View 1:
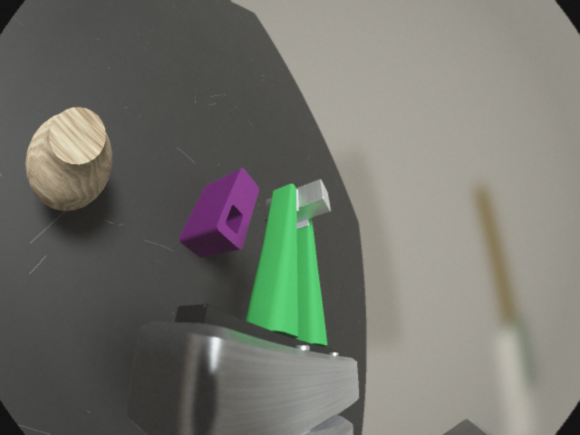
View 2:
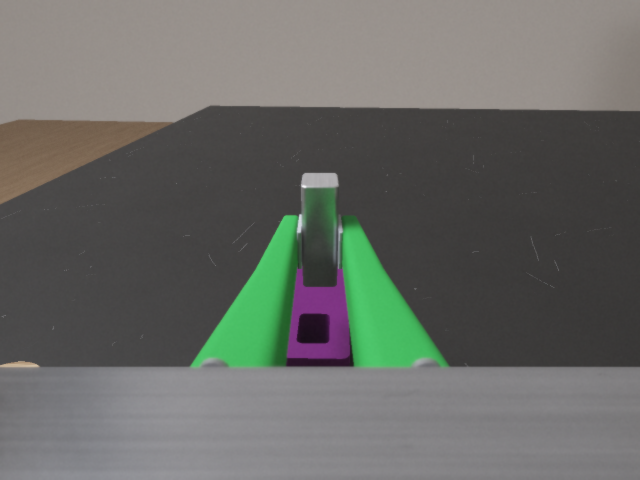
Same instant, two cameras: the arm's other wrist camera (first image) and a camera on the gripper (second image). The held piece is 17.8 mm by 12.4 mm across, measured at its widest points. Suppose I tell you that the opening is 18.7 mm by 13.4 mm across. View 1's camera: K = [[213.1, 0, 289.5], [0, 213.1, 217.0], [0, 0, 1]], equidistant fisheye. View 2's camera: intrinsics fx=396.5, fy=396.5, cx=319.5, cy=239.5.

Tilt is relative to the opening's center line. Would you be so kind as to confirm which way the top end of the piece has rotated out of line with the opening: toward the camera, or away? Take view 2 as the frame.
Away
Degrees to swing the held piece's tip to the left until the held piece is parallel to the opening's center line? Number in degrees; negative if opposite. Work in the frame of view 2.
-1
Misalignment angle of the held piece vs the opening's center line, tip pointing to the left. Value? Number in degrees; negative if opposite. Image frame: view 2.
+1
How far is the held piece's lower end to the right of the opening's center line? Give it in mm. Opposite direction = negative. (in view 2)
+2.9
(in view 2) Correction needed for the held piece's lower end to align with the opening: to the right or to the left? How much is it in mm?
2.9 mm left
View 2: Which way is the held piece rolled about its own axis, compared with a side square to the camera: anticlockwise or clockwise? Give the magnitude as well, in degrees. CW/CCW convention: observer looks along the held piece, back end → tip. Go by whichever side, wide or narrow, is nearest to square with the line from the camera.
0°
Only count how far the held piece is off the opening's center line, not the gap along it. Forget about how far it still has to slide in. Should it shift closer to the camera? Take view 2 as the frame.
No
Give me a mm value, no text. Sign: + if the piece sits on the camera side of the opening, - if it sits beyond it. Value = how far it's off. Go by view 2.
3.4
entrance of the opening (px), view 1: [234, 219]
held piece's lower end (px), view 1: [269, 214]
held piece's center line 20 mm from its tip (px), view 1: [298, 204]
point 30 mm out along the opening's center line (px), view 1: [270, 207]
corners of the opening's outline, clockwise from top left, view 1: [232, 203], [243, 215], [237, 235], [224, 223]
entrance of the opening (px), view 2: [313, 327]
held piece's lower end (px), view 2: [320, 275]
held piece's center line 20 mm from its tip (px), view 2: [320, 226]
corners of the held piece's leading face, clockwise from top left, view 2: [304, 264], [335, 264], [337, 287], [302, 287]
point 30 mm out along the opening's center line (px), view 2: [312, 267]
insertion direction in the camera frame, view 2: [0.01, 0.88, 0.48]
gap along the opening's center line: 28.5 mm
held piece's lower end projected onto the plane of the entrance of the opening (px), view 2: [320, 333]
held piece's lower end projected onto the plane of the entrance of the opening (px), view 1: [236, 225]
